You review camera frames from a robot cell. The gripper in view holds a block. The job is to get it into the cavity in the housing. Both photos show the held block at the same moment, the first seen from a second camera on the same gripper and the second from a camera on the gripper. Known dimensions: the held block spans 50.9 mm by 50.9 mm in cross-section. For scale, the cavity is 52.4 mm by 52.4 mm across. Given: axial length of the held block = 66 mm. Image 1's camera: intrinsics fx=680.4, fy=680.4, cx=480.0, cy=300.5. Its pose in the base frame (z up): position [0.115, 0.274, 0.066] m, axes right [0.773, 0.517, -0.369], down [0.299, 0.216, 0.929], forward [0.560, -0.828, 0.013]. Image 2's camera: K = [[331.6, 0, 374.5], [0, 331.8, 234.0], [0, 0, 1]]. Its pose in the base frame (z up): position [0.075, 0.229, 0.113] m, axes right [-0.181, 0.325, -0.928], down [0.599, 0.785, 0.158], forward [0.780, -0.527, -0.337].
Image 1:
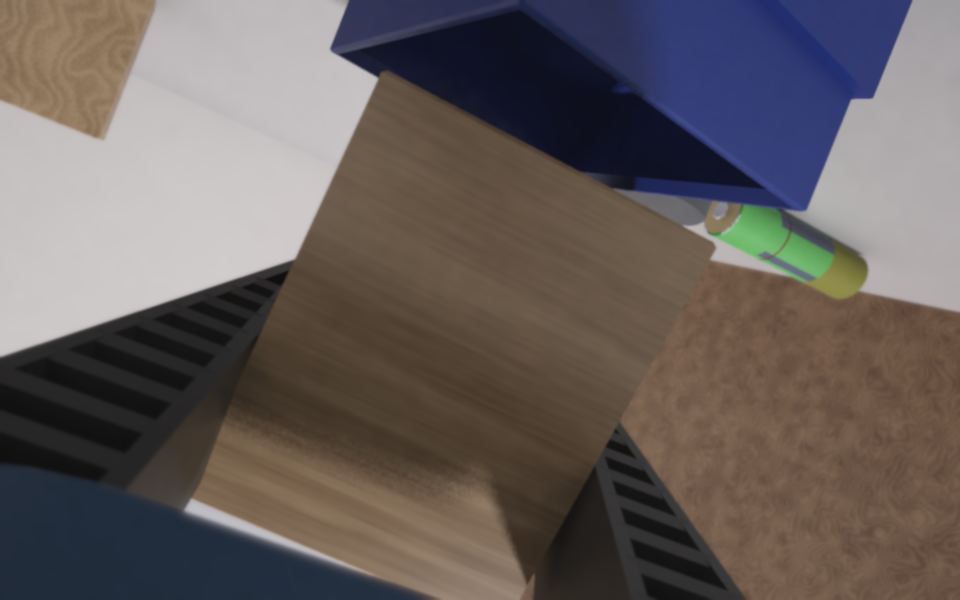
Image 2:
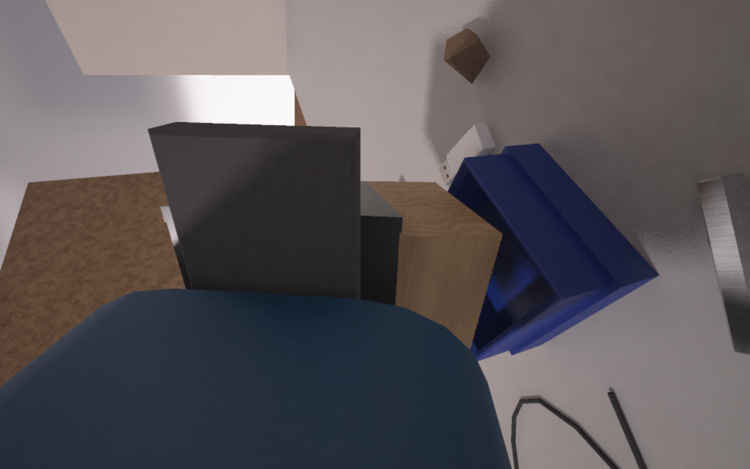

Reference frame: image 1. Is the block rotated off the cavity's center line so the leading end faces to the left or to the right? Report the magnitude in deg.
right, 5 degrees
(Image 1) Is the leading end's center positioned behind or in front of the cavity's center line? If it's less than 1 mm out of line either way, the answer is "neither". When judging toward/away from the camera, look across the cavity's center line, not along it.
behind
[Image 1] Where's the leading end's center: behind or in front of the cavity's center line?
behind
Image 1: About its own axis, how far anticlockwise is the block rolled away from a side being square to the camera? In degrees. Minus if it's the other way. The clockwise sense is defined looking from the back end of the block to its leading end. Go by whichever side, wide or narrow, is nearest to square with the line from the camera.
-6
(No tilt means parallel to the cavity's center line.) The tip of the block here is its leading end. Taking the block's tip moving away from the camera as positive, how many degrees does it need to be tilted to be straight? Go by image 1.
8°
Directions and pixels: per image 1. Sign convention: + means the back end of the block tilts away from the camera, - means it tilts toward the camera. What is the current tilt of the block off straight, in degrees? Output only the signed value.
+8
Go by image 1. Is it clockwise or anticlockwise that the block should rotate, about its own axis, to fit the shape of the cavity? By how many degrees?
clockwise, 27 degrees
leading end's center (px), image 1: [533, 162]
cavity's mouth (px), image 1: [550, 126]
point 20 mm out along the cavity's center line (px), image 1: [505, 240]
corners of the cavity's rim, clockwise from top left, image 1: [352, 59], [523, 21], [775, 202], [564, 179]
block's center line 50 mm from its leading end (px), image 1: [405, 414]
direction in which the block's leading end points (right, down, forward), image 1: [0.45, -0.88, -0.14]
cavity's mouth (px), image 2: [469, 266]
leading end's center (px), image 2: [451, 263]
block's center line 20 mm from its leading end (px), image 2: [403, 265]
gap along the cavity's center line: 5.6 mm
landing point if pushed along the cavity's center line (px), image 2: [462, 260]
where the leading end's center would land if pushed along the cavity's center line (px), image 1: [545, 131]
